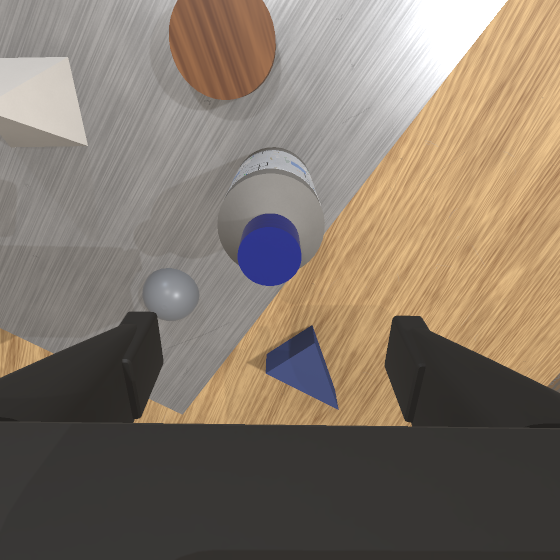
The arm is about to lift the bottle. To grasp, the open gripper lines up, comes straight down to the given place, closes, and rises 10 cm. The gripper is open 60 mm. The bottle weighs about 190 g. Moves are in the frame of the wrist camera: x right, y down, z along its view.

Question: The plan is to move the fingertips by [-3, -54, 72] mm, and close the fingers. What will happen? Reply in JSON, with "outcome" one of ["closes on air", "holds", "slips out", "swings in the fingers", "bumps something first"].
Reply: {"outcome": "slips out"}

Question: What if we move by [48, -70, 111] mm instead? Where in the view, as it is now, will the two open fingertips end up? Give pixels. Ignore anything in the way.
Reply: [310, 180] and [419, 182]

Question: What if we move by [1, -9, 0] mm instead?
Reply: [165, 305] and [392, 308]

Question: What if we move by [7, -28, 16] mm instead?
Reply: [199, 240] and [396, 243]

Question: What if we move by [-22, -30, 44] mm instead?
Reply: [138, 241] and [297, 243]
